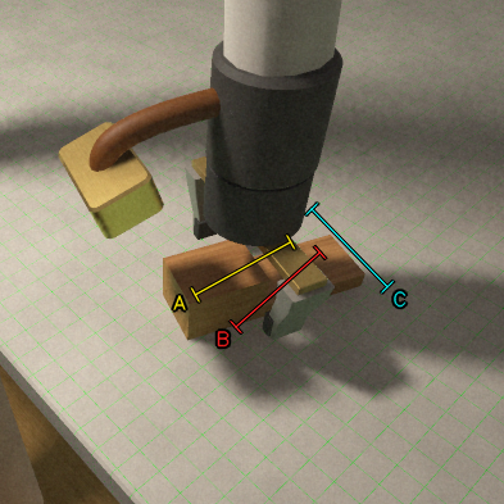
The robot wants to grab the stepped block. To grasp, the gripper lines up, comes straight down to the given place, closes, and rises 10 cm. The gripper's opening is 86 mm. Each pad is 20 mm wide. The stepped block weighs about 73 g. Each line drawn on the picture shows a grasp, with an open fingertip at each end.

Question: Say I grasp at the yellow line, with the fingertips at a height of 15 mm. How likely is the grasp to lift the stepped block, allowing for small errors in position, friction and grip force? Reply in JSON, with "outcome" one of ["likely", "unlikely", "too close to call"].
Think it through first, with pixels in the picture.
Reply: Open fingertips: (195, 294) and (290, 242)
Way in: a finger hits the stepped block at (206, 285).
Answer: {"outcome": "unlikely"}
